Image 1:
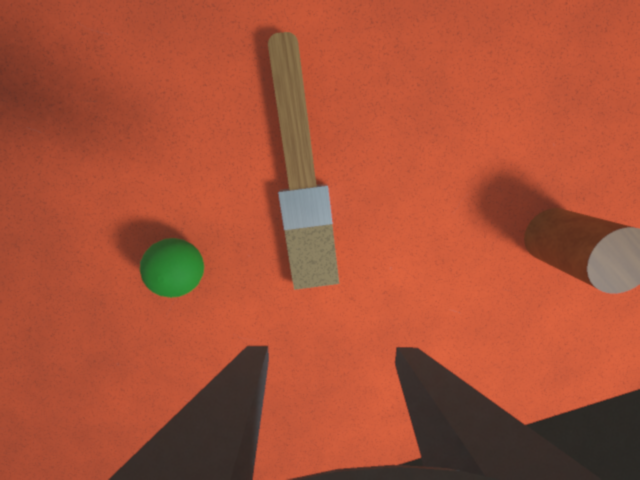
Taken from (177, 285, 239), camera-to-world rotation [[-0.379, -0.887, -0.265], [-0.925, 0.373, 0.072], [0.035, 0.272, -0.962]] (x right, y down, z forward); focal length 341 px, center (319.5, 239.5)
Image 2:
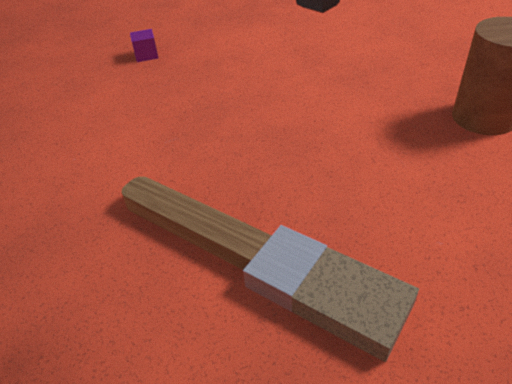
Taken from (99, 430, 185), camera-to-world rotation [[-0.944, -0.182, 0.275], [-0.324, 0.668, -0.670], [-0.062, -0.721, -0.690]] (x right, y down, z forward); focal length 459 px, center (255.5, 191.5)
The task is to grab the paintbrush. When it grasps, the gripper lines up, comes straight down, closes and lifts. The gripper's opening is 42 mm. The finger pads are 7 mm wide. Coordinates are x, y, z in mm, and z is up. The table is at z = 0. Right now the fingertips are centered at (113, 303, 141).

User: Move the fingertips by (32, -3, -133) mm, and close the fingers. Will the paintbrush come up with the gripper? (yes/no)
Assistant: yes
